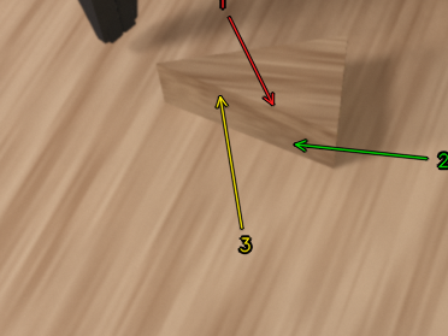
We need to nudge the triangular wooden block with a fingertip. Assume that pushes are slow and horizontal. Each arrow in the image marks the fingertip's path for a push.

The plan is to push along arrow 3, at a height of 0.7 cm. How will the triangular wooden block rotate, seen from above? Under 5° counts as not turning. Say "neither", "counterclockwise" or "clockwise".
clockwise
